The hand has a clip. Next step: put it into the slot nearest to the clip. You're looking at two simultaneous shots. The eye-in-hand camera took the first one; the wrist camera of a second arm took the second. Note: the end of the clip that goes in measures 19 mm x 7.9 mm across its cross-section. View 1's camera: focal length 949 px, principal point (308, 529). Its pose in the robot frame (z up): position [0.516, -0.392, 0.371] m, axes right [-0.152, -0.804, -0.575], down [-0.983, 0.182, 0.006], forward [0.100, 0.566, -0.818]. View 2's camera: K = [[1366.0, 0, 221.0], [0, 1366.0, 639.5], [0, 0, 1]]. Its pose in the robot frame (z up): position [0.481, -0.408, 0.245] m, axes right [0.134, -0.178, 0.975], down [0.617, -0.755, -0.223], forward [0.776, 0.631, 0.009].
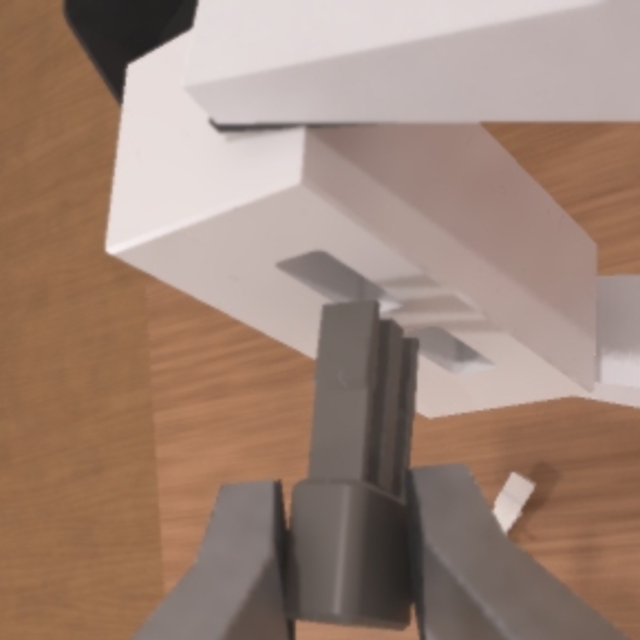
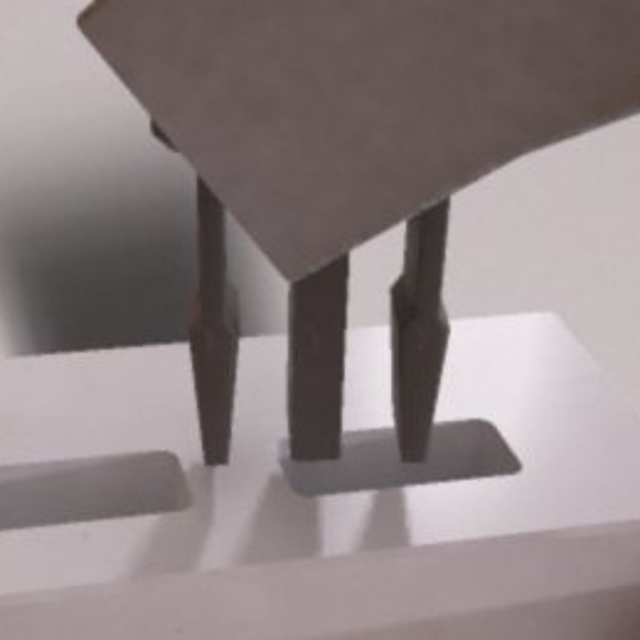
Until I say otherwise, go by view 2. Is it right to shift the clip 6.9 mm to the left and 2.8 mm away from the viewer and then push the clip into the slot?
No. That move goes the wrong way. Swing the clip's tail end 3 deg to the right, pivoting on its tip. Twist it 13 deg anticlockwise, as seen from its tail end. Shift the clip 6.9 mm to the right and 2.8 mm away from the viewer. Then push it straight in.
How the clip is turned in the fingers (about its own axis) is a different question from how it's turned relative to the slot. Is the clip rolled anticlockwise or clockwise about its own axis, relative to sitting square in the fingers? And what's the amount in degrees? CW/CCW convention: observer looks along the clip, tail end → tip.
anticlockwise, 23 deg
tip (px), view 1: (372, 323)
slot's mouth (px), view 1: (341, 285)
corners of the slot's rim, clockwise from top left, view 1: (270, 264), (321, 248), (407, 305), (359, 317)
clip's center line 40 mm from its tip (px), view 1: (349, 607)
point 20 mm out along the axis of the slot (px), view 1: (331, 427)
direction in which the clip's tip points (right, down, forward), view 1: [0.09, -0.99, 0.12]
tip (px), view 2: (312, 437)
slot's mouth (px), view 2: (396, 455)
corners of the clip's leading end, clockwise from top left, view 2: (204, 413), (415, 410), (426, 462), (204, 466)
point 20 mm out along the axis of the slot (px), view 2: (431, 223)
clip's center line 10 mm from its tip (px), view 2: (316, 321)
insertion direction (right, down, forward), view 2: [-0.04, 0.74, 0.67]
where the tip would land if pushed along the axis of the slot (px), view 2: (309, 465)
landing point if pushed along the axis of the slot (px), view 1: (373, 305)
